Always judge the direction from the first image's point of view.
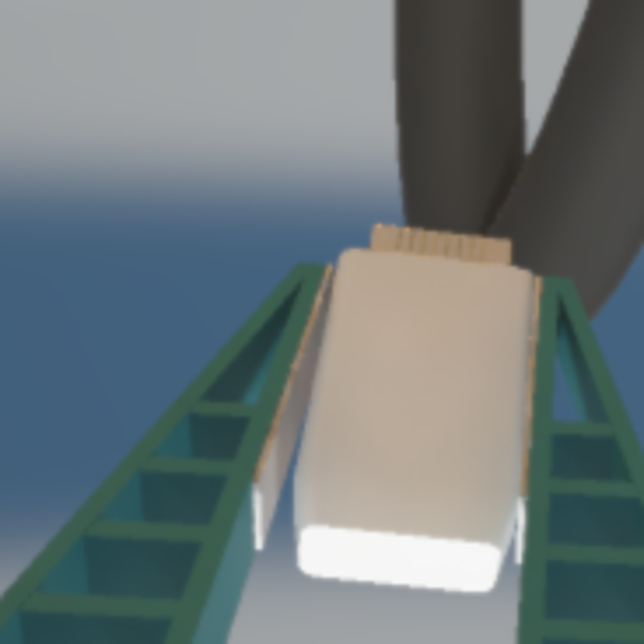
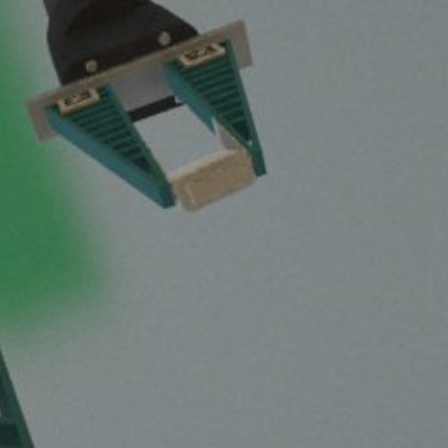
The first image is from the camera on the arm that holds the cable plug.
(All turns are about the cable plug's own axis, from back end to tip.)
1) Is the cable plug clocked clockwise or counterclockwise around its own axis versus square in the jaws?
clockwise

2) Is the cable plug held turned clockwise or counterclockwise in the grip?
clockwise

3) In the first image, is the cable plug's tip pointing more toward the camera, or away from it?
away
